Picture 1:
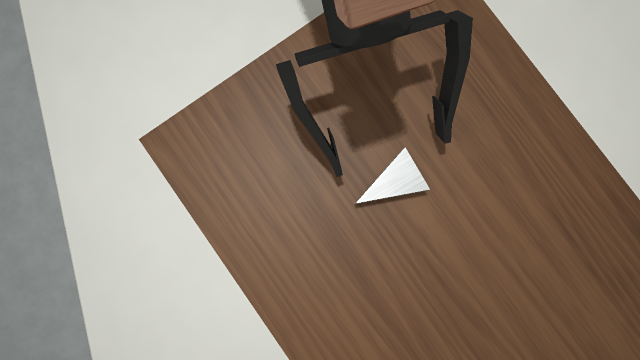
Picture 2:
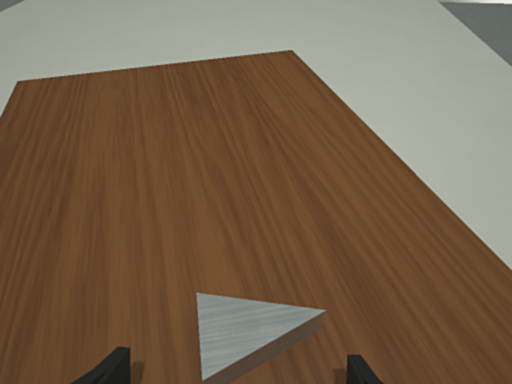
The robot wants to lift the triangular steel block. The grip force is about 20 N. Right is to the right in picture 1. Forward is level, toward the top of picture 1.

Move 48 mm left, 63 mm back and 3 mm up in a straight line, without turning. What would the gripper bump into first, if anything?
The triangular steel block
